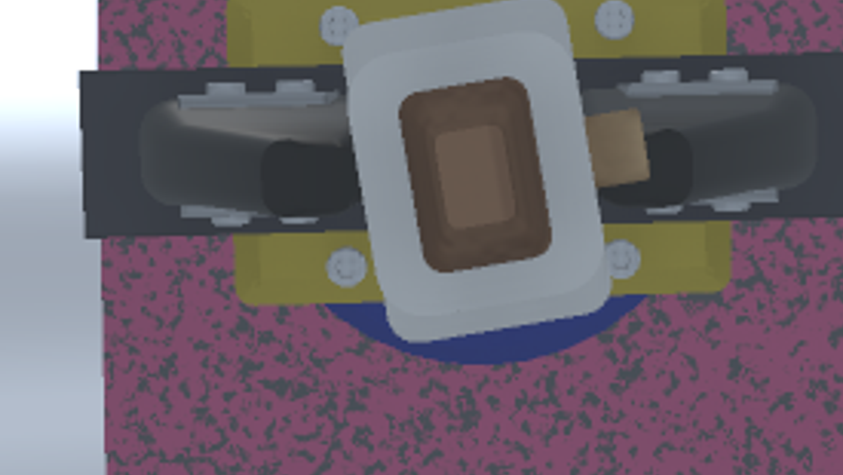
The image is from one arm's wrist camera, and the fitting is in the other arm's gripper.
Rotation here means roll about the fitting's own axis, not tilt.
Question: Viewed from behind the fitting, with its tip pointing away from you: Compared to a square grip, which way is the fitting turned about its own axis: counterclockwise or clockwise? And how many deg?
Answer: 8.1 degrees clockwise

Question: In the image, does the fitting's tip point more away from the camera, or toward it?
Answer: toward
